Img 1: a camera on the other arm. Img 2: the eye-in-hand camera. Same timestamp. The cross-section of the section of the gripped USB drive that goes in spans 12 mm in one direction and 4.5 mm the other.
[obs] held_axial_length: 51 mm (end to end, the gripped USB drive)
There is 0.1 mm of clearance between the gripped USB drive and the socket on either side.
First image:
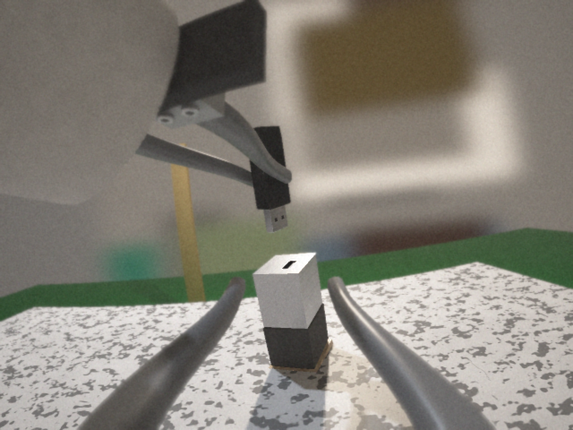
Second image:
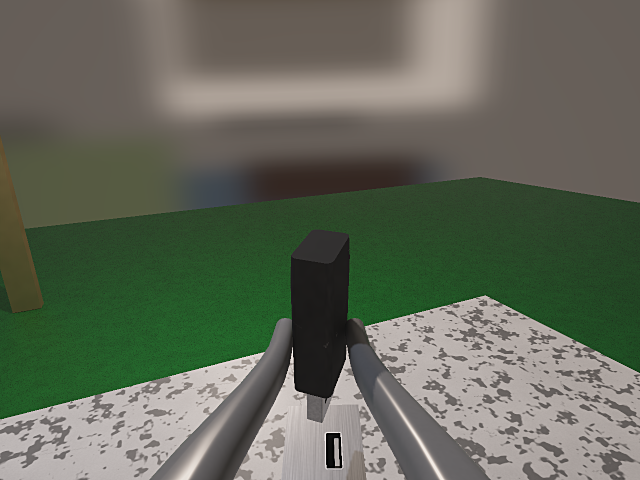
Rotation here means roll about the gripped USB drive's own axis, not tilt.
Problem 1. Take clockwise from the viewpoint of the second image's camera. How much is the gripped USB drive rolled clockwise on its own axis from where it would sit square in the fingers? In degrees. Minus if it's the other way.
18

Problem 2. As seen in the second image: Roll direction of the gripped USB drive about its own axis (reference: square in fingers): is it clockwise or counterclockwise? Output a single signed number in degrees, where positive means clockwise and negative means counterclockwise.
18

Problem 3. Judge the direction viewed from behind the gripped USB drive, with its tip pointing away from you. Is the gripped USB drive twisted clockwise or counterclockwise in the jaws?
clockwise

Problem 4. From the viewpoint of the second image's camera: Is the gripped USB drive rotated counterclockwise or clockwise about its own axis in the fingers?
clockwise
